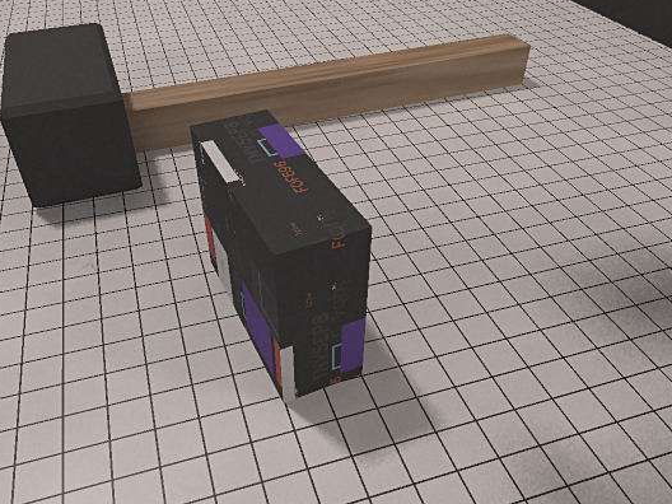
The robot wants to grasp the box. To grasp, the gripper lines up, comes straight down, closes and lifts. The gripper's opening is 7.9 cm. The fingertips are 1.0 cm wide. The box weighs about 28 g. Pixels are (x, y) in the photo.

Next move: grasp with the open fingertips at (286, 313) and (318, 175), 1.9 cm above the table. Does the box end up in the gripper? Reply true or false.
false
